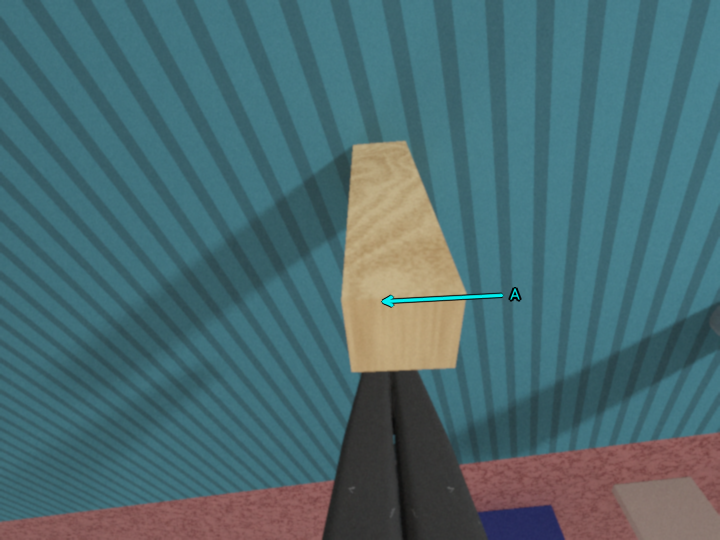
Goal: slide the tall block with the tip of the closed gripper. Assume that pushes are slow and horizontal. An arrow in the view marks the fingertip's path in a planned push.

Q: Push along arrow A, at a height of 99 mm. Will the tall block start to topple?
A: Yes.
